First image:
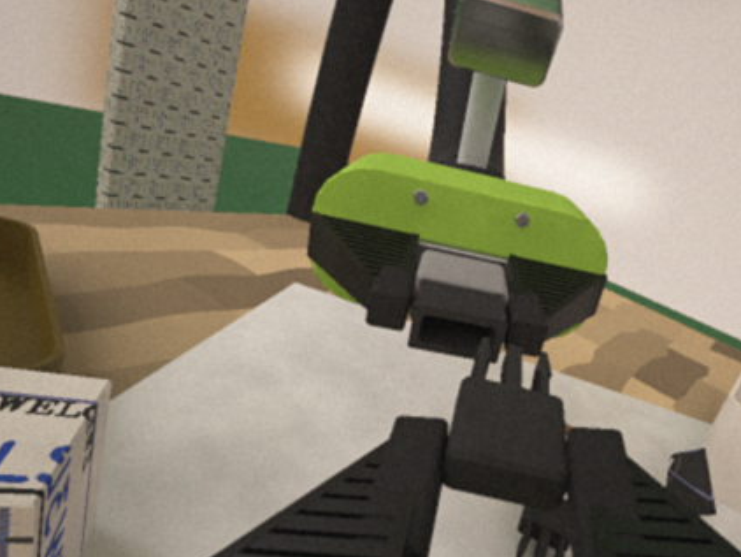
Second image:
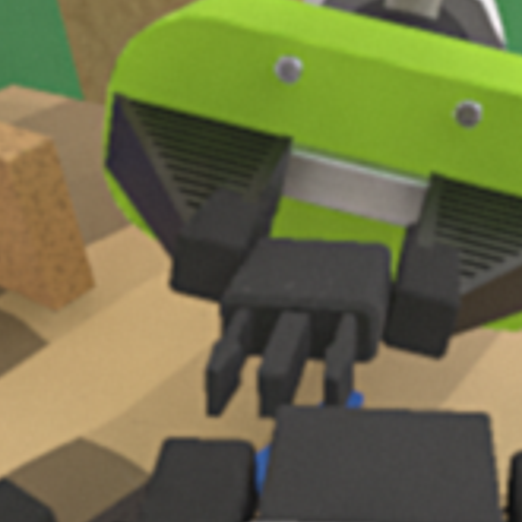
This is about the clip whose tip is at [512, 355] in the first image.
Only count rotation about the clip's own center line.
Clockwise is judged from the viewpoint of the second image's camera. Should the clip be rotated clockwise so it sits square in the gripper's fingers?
Yes
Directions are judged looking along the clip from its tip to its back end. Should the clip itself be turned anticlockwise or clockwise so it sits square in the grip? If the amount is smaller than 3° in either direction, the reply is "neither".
Clockwise
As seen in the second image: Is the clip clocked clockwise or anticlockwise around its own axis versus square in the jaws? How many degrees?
Anticlockwise, 12°
